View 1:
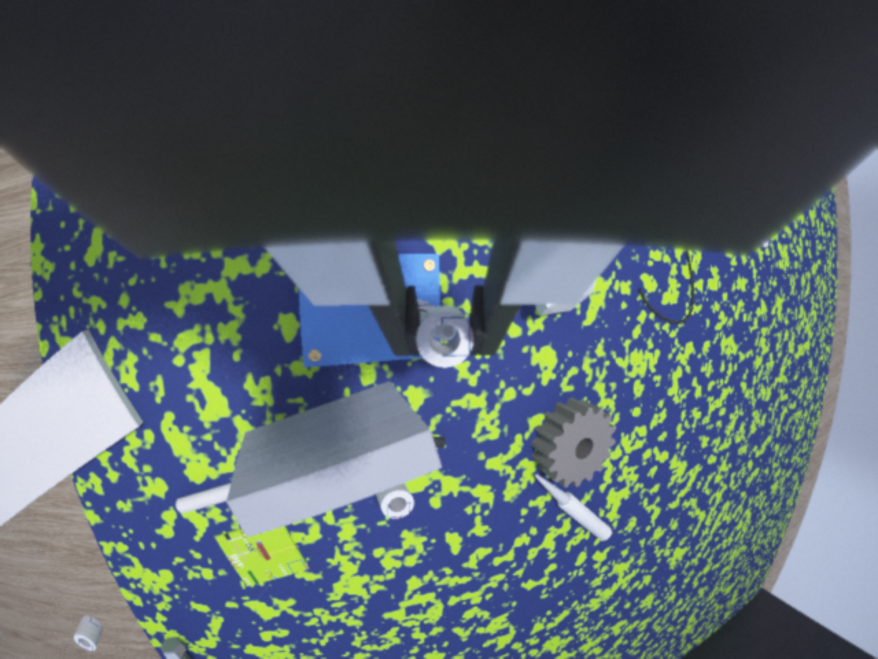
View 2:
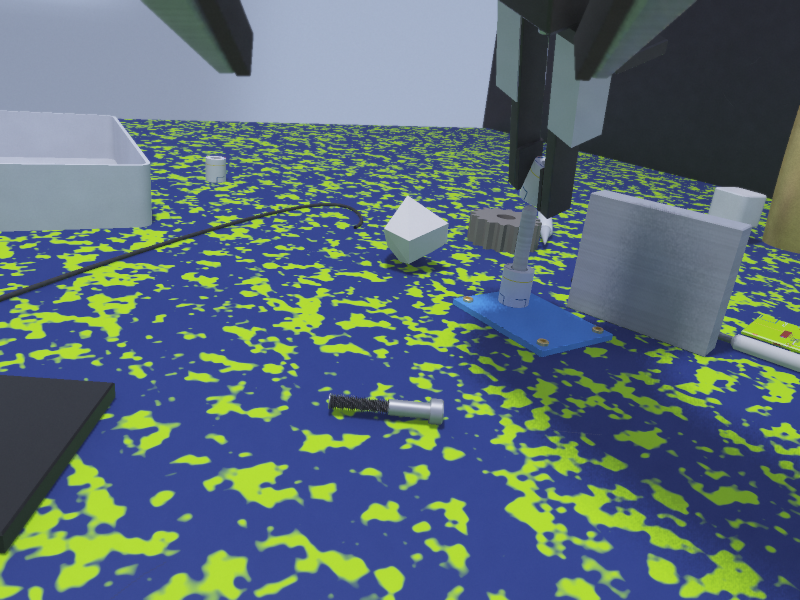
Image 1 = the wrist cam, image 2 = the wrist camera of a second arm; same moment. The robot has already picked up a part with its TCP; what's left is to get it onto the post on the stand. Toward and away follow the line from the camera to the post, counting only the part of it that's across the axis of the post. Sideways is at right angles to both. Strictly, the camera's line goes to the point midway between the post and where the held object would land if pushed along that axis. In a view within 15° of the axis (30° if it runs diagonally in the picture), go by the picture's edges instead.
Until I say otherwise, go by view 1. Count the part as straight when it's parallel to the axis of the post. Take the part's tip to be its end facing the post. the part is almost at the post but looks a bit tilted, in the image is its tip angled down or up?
its tip is angled up.
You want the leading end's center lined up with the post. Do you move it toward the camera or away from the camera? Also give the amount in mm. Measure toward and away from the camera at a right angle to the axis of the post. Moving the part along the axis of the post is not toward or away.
Away, 3.4 mm
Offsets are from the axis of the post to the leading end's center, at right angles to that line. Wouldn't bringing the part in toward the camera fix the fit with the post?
No
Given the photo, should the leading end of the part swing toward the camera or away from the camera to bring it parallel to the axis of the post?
Toward
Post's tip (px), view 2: [530, 206]
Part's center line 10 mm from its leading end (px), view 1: [444, 334]
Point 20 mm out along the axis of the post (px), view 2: [537, 167]
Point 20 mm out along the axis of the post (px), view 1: [471, 340]
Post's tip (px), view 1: [448, 331]
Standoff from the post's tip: 4.6 mm
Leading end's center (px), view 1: [444, 329]
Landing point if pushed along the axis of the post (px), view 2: [532, 207]
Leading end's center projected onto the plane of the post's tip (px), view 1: [440, 327]
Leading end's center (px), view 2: [534, 198]
